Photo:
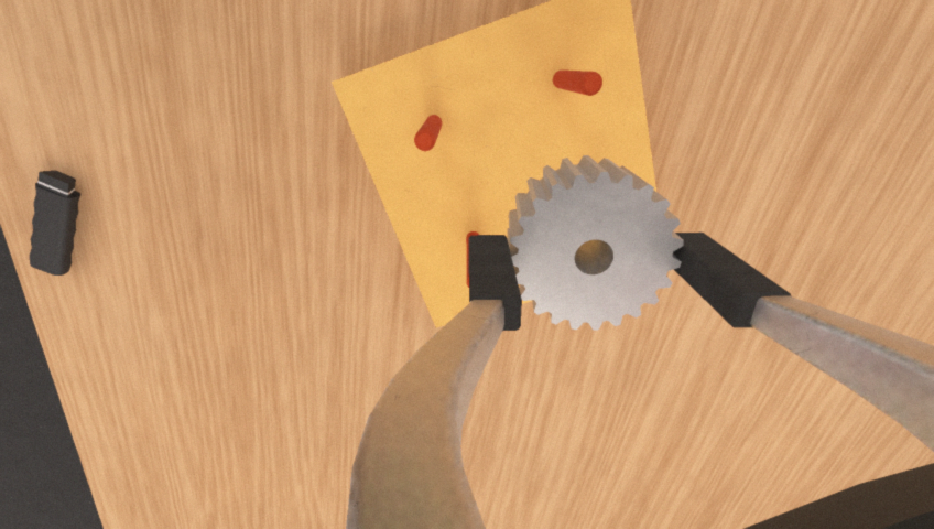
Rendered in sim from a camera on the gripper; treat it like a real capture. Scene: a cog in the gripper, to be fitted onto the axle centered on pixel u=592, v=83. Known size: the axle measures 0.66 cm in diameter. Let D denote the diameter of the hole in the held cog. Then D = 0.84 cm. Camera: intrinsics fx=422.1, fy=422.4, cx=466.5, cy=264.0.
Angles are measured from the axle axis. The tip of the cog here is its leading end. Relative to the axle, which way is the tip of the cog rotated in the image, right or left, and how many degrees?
Right, 4 degrees

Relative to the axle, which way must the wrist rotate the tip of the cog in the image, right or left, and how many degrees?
Left, 4 degrees

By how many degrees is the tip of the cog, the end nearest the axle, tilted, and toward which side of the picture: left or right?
4° to the right

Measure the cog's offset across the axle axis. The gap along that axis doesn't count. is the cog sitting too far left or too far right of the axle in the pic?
too far left

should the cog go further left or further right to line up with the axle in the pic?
further right

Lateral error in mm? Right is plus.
-7.4 mm

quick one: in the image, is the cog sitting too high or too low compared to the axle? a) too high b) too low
b

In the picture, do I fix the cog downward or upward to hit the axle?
Fix it upward in the picture.

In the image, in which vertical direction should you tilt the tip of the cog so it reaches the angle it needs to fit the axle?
Up

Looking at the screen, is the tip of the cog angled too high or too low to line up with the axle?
Too low

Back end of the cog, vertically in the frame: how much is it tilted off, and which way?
2°, up
